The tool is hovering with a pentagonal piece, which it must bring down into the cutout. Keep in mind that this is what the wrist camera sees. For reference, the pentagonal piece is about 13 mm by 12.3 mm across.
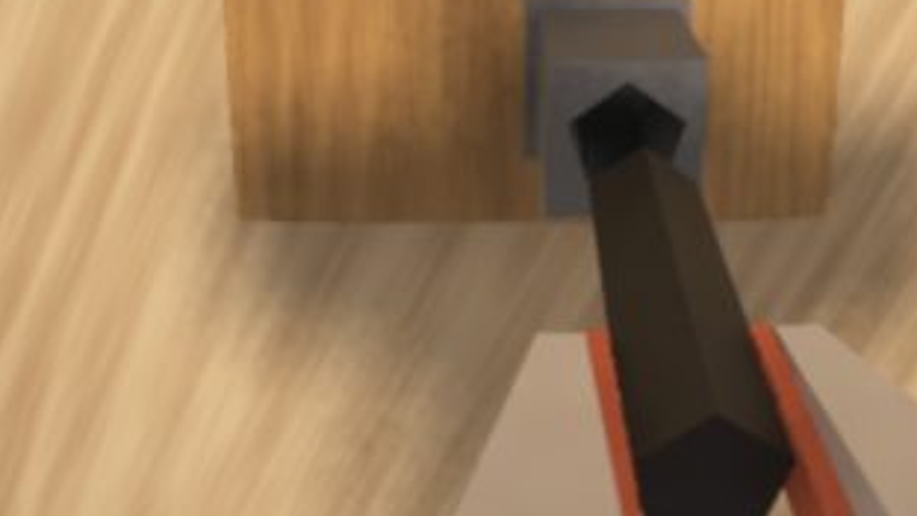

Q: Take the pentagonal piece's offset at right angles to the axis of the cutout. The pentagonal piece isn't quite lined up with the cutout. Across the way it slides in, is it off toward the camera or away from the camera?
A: away
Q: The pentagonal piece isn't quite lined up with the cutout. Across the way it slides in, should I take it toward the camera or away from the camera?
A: toward
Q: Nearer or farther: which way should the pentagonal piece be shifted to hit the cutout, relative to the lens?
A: Nearer
